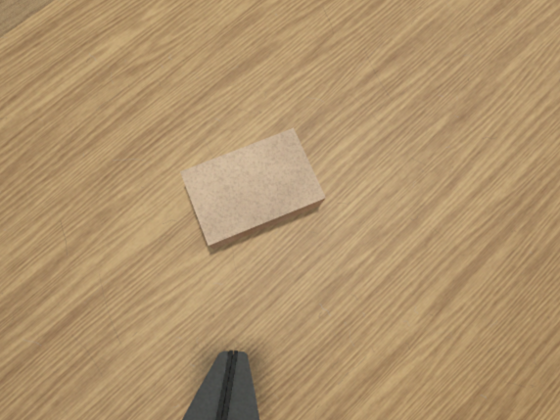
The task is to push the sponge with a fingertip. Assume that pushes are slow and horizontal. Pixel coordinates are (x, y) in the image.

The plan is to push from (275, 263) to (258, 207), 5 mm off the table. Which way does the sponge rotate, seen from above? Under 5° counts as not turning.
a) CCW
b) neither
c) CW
b

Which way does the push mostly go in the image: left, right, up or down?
up
